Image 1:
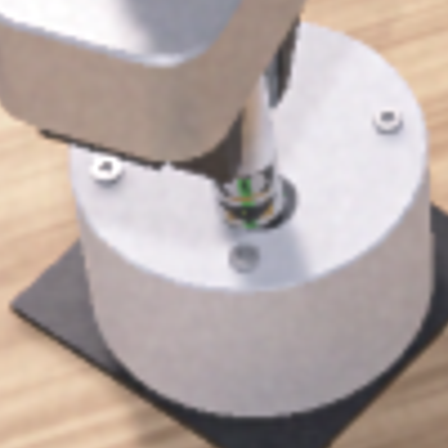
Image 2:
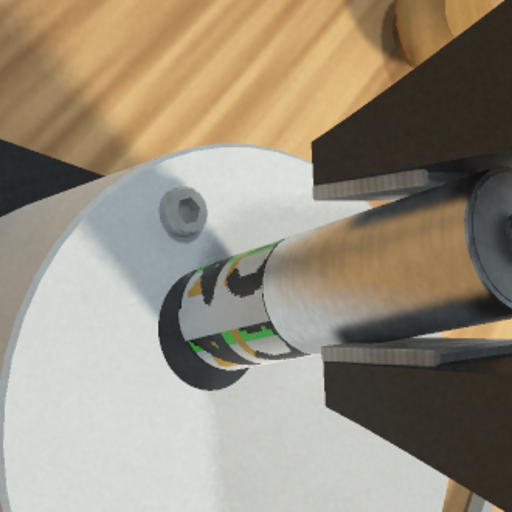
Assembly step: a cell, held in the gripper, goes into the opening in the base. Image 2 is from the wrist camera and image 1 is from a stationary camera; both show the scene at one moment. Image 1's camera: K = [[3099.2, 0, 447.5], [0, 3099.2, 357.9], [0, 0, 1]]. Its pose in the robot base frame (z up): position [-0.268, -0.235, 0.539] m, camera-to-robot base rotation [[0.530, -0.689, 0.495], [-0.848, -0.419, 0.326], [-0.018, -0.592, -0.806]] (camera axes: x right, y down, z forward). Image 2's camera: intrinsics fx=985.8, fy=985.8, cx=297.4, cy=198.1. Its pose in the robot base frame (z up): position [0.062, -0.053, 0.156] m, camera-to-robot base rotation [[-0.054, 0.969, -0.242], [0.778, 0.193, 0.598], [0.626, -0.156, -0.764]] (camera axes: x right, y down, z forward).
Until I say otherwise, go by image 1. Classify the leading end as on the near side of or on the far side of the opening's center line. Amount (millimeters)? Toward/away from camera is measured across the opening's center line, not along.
Near side, 1 mm
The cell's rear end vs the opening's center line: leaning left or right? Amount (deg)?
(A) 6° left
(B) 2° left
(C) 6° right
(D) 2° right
B
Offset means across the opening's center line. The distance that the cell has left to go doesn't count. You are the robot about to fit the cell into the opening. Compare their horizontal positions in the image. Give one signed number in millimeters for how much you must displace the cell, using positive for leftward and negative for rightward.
-2 mm
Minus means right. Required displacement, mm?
-2 mm
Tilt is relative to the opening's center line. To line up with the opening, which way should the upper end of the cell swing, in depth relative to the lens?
Away from the lens
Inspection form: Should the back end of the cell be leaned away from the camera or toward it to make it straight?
The back end should be leaned 4° away from the camera.
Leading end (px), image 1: [249, 201]
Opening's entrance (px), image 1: [259, 200]
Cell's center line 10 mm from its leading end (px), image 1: [244, 173]
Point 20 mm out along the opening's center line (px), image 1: [253, 137]
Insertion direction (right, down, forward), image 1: [0.02, 0.59, 0.81]
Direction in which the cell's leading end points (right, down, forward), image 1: [0.04, 0.53, 0.85]
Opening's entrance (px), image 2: [210, 328]
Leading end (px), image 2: [223, 316]
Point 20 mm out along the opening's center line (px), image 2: [307, 319]
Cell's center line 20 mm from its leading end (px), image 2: [318, 291]
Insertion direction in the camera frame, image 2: [-0.63, 0.16, 0.76]
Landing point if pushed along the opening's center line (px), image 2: [220, 316]
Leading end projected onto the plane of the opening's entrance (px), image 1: [249, 203]
